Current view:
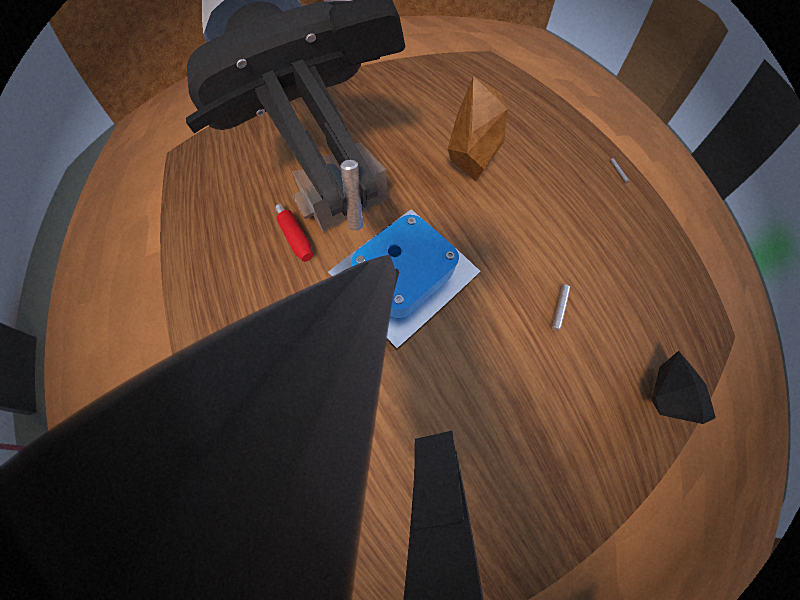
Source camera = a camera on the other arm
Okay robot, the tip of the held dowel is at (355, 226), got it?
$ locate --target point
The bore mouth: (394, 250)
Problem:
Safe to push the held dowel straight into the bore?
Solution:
Not yet. Tilt the held dowel's top 3.0° left and 9.7° towards the camera, pivoting on its tip. Shift the held dowel 16 mm right and 2 mm away from the camera. Then guide it straight in.
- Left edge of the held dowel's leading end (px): (350, 227)
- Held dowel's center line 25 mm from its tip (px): (350, 174)
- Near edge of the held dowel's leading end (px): (356, 230)
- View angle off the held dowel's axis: 45.0°
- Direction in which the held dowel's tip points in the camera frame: [-0.04, 0.48, 0.88]
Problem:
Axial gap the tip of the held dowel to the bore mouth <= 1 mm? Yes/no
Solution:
No
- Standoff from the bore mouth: 27 mm
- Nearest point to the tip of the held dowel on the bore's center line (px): (394, 217)
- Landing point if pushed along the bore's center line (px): (363, 258)
